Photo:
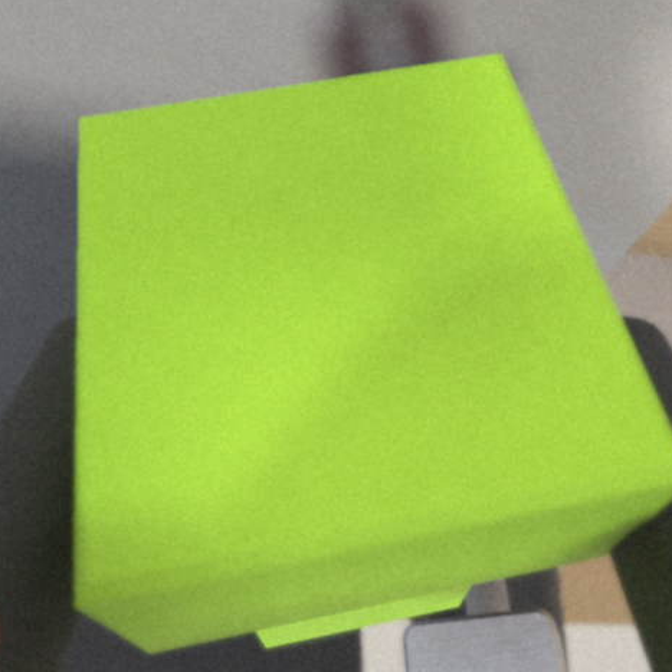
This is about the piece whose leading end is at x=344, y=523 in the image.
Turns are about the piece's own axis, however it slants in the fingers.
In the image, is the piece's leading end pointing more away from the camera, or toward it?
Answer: Away
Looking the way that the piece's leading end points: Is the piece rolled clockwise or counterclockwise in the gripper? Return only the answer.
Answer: Counterclockwise
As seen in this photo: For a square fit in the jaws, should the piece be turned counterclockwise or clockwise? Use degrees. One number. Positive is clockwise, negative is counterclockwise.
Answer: +11
